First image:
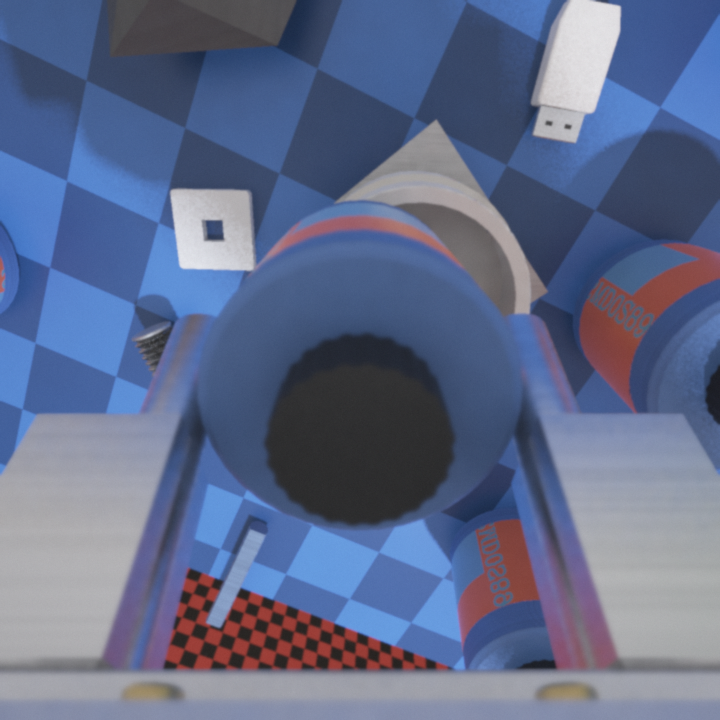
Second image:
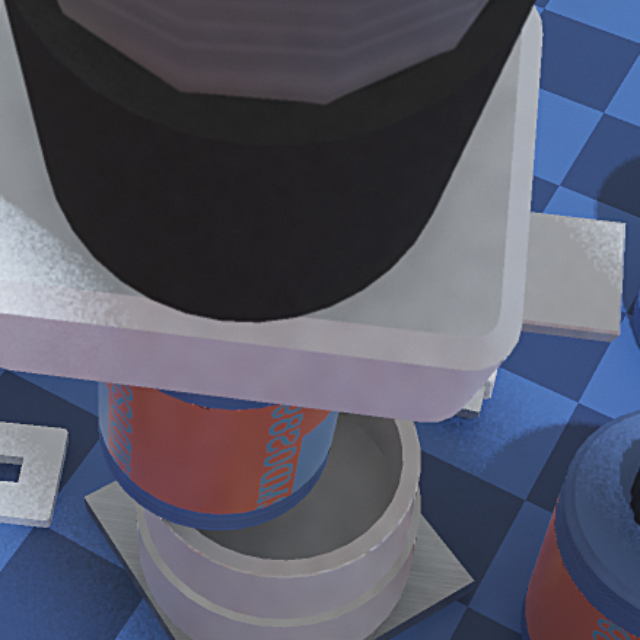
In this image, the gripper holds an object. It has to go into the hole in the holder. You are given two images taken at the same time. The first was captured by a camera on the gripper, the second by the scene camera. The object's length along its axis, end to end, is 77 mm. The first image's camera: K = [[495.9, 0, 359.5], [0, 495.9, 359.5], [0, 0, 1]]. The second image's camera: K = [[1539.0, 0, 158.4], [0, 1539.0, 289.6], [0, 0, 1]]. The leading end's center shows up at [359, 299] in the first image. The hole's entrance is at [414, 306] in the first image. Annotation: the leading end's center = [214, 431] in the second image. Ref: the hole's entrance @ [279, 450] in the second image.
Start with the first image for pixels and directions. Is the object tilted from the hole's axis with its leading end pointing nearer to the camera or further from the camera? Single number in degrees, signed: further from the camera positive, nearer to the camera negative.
0
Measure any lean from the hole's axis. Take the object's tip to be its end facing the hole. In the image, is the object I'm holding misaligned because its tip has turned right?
No
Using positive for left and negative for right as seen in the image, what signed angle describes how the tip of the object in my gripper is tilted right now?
4°
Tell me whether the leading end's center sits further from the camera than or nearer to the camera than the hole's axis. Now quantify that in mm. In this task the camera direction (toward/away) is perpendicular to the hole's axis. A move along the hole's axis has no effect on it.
nearer, 2 mm
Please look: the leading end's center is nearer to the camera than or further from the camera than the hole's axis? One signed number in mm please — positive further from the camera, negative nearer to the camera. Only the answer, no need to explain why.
-2
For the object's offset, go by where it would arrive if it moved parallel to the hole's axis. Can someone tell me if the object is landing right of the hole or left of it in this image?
It's landing left of it.
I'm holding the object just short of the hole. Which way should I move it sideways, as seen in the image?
Right.
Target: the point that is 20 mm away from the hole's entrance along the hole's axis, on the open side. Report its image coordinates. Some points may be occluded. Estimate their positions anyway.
[417, 329]
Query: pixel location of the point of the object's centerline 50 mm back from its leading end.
[359, 372]
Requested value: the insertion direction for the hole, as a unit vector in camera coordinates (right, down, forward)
[0.07, -0.39, 0.92]
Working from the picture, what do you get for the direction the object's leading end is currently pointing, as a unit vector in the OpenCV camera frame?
[0.00, -0.39, 0.92]
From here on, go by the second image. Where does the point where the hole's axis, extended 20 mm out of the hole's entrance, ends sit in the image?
[282, 402]
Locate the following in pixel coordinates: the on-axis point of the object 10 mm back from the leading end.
[216, 408]
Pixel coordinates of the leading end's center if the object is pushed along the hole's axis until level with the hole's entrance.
[214, 435]
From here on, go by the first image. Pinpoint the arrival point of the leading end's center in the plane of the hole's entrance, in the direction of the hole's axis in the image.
[360, 297]
